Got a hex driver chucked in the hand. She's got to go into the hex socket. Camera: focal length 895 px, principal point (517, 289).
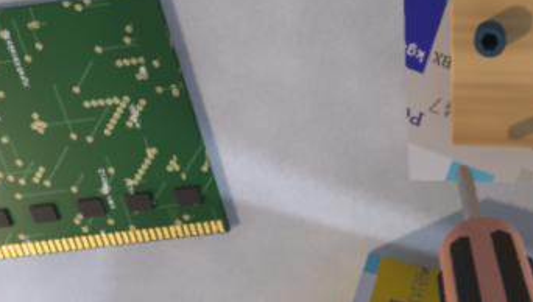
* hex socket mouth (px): (489, 42)
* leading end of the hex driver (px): (463, 171)
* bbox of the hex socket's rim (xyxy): [480, 33, 498, 50]
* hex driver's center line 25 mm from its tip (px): (473, 216)
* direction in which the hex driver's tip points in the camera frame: [-0.14, -0.49, 0.86]
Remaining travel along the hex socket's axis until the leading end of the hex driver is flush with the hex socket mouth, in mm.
Unclear when looking along the axis: roughly 0 to 9 mm. A side view would help.
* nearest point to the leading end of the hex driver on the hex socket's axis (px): (489, 46)
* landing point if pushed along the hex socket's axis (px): (464, 164)
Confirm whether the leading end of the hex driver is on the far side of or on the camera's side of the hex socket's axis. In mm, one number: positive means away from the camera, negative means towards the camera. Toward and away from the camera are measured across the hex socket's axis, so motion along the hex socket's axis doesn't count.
29
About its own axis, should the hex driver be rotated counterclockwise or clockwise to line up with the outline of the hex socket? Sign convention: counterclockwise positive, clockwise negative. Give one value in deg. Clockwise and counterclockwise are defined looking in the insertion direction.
-2
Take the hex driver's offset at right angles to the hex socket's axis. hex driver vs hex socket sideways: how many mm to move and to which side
2 mm, right
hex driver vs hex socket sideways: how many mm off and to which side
2 mm, left
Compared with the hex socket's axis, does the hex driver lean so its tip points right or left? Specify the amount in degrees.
8° left
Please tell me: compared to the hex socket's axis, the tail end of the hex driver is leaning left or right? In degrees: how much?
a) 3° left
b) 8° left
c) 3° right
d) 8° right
d
